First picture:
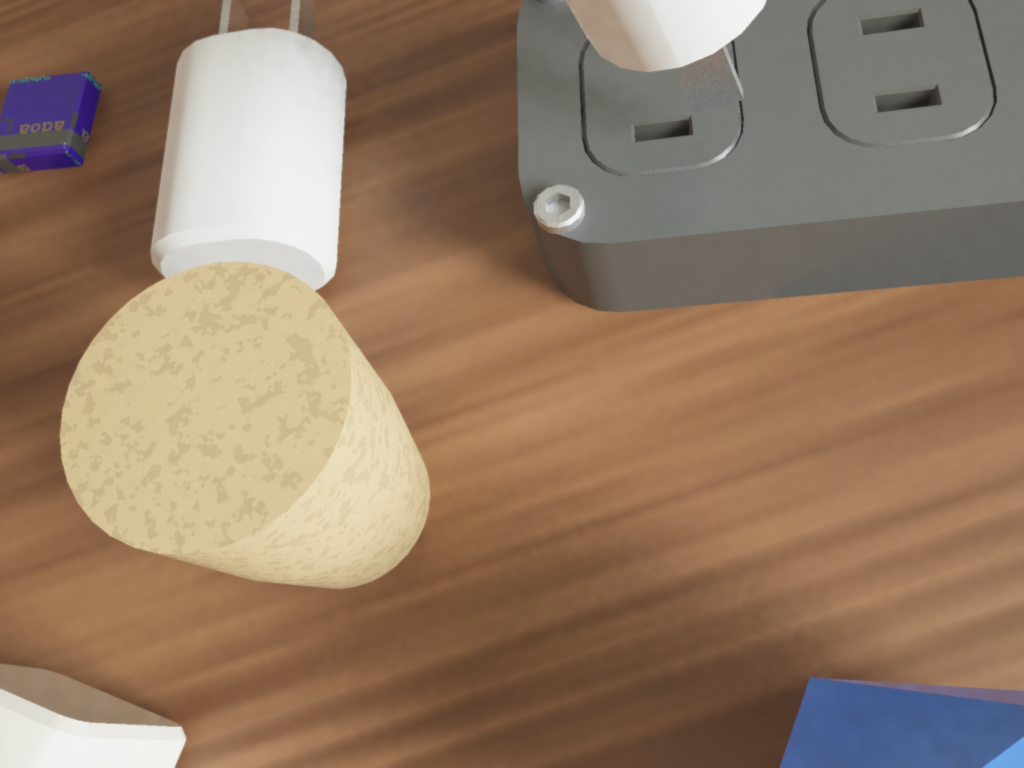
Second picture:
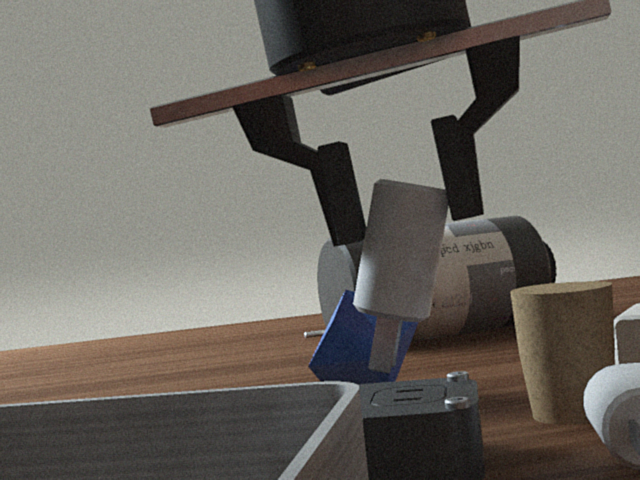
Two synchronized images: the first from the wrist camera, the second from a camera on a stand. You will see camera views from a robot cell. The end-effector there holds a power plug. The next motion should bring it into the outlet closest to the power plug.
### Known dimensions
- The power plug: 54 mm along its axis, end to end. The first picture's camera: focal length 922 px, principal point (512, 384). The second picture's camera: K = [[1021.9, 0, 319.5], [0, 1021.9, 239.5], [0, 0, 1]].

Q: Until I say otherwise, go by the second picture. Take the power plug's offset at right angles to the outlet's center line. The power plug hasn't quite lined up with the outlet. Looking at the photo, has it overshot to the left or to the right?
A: It has overshot to the left.

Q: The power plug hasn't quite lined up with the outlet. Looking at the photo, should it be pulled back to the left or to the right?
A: It should be pulled back to the right.

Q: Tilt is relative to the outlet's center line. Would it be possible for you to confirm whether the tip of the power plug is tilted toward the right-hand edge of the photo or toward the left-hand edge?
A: It is tilted toward the left-hand edge.

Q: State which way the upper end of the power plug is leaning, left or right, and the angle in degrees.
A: Right, 15 degrees

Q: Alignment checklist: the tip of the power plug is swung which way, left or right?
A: left

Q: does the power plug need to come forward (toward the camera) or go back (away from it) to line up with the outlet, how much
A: forward, 3.6 mm
